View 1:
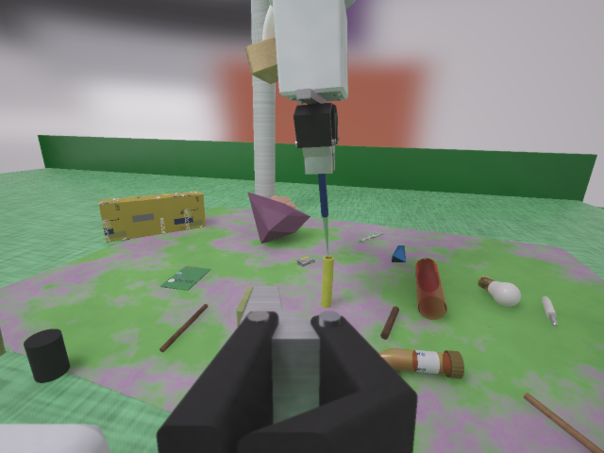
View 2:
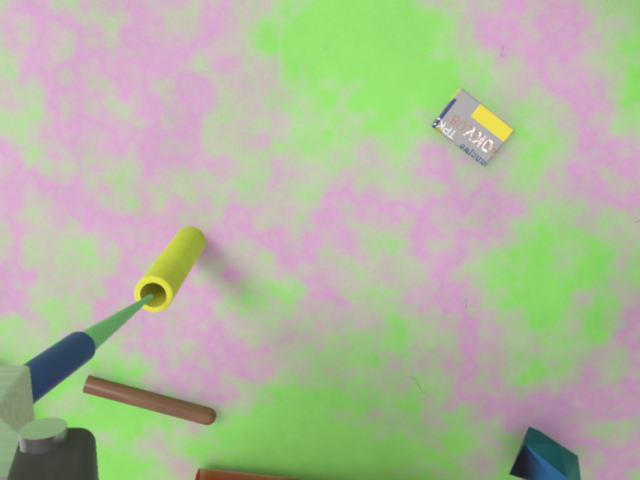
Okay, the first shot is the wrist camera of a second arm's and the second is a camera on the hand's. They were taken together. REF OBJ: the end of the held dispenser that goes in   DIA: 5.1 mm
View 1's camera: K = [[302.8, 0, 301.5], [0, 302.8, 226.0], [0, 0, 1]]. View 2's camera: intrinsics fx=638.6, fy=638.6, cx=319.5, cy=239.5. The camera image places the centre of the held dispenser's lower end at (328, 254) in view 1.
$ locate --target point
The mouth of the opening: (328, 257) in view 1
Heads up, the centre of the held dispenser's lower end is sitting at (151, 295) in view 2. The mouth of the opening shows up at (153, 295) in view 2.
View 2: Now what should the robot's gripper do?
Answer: Tilt the held dispenser's rear end 6° right and 6° down in the image, pivoting on its tip. Shift the held dispenser 0.8 mm down in the image. Then guide it straight in.
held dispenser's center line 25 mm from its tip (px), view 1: (326, 230)
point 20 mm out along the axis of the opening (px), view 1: (329, 237)
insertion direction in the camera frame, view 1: [-0.02, 0.95, 0.31]
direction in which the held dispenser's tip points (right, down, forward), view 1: [0.10, 0.92, 0.38]
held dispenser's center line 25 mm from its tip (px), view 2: (110, 324)
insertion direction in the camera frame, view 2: [0.00, -0.28, 0.96]
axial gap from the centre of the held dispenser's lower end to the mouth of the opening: 2.7 mm
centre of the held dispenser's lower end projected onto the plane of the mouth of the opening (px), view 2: (153, 292)
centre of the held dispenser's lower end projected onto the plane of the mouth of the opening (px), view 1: (328, 257)
